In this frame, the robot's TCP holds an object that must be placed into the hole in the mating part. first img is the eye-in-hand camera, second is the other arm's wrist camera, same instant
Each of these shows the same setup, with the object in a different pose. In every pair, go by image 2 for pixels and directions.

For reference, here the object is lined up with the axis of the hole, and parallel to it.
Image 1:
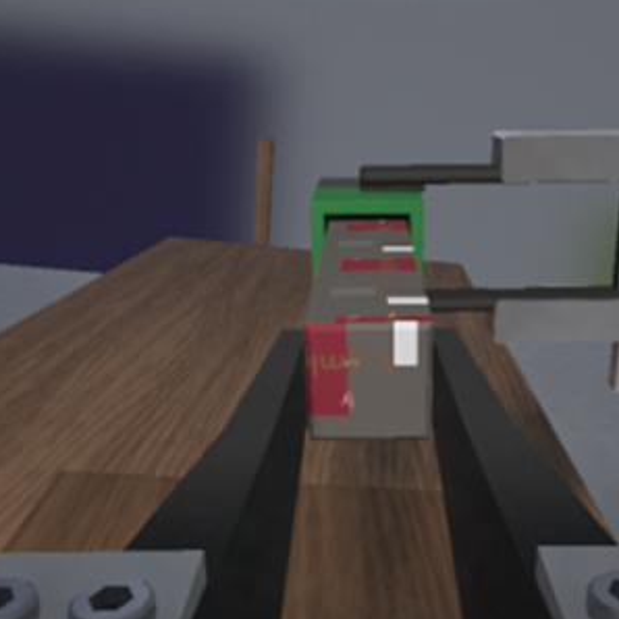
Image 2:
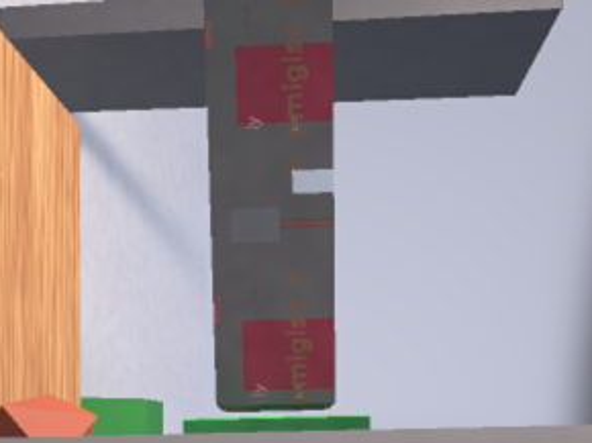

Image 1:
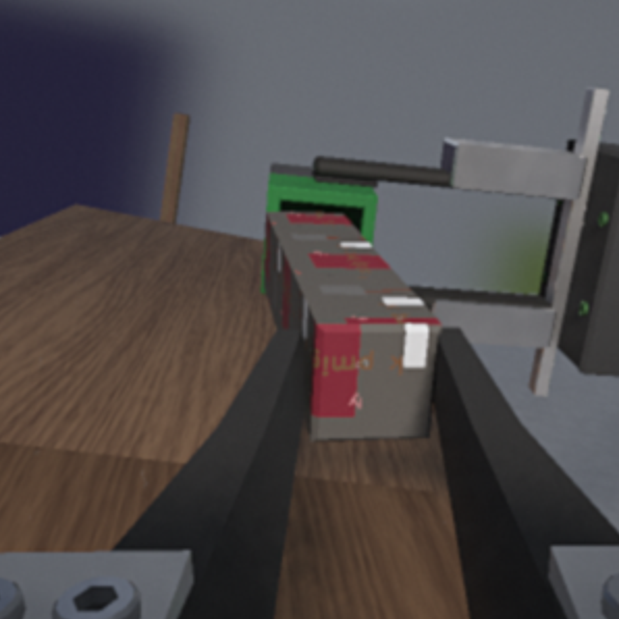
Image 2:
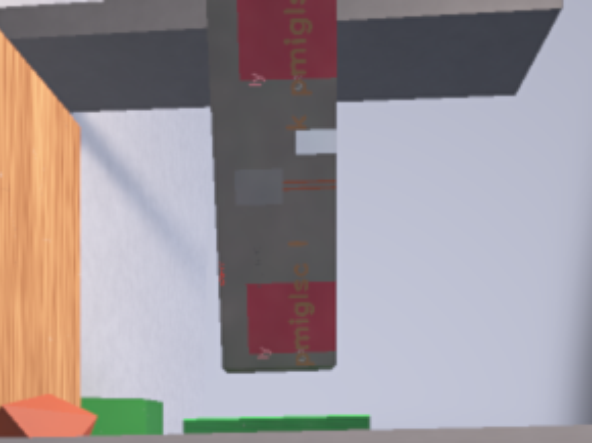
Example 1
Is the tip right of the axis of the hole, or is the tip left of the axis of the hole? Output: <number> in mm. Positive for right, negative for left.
0.5

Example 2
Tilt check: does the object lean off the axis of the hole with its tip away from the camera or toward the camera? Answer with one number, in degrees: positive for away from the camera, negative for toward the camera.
6

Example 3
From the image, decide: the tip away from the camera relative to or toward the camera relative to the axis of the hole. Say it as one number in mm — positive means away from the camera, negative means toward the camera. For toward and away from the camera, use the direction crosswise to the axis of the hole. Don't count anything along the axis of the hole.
5.9

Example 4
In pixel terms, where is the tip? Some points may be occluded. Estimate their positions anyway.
(277, 370)
